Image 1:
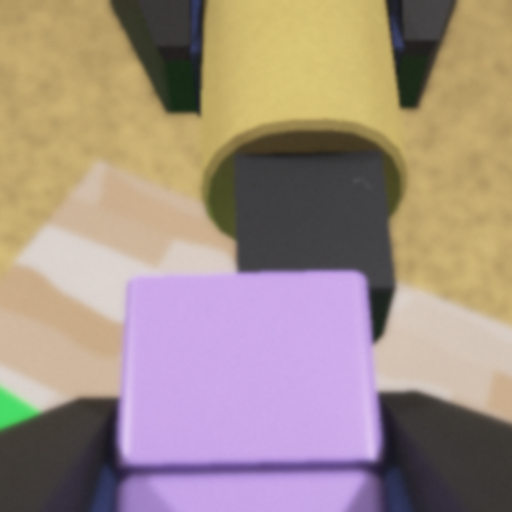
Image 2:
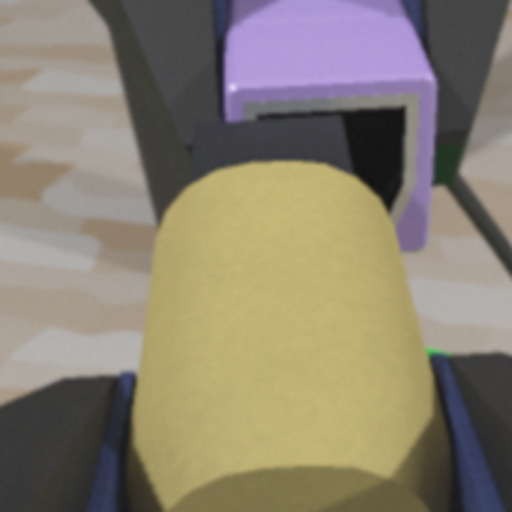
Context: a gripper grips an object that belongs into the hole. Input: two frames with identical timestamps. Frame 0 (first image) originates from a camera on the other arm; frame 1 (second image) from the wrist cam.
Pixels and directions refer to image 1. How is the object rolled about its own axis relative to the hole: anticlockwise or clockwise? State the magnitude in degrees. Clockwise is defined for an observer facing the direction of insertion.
0°
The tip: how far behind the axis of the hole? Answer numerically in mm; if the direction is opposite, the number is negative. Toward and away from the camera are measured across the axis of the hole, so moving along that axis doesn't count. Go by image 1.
0.4
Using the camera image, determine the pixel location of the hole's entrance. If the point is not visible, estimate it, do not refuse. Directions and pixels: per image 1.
(247, 334)
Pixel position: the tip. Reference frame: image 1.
(312, 332)
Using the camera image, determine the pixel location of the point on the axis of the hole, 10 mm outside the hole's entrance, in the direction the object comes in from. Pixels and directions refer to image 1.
(245, 241)
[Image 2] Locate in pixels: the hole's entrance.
(332, 174)
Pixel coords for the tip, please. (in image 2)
(271, 180)
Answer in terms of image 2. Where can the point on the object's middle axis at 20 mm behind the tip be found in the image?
(278, 293)
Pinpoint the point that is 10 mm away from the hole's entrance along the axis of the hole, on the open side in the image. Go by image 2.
(341, 225)
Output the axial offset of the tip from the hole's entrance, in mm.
0.2 mm
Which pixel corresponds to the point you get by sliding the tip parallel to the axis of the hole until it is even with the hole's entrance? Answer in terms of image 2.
(271, 179)
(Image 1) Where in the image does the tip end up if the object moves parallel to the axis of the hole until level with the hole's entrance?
(312, 333)
